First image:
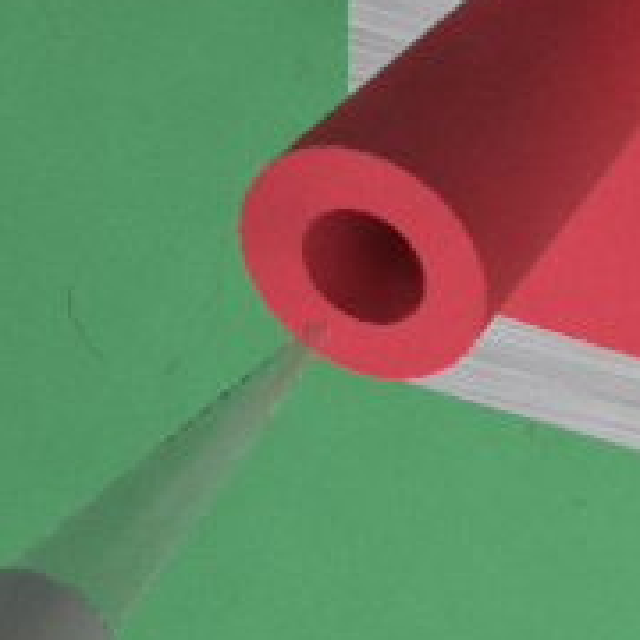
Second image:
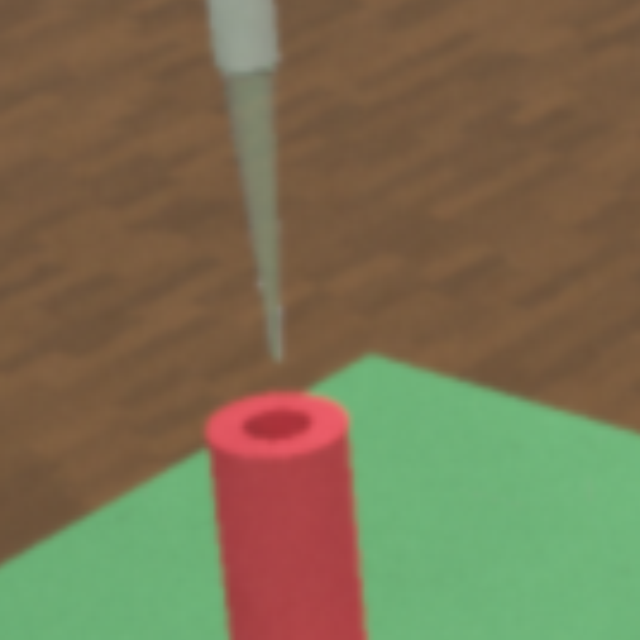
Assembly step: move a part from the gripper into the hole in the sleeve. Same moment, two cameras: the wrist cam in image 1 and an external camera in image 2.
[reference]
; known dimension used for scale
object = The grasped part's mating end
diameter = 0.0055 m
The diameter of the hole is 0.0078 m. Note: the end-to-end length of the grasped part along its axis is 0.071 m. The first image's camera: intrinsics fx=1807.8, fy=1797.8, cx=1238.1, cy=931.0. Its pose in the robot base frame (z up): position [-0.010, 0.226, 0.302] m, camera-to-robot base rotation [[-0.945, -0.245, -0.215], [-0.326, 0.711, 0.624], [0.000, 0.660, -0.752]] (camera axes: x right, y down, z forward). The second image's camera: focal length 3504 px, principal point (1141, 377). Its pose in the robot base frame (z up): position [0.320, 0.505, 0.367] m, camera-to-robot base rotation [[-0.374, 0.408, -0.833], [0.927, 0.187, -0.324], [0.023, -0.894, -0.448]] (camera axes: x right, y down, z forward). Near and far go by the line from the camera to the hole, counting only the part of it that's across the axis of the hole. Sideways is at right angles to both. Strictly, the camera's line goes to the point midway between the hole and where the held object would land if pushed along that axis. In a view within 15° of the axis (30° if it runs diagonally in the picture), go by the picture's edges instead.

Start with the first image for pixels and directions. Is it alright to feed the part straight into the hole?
Yes. It's lined up and straight, so guide it straight in.
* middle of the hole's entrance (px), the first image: (364, 267)
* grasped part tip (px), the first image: (320, 328)
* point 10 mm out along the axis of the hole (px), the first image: (305, 329)
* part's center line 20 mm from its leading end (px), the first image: (179, 476)
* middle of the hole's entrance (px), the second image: (277, 424)
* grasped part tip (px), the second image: (277, 357)
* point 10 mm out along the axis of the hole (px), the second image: (269, 344)
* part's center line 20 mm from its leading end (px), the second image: (260, 193)
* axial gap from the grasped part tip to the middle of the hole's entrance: 8 mm
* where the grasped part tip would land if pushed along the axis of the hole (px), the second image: (283, 424)
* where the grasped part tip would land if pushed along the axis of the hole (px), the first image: (369, 277)
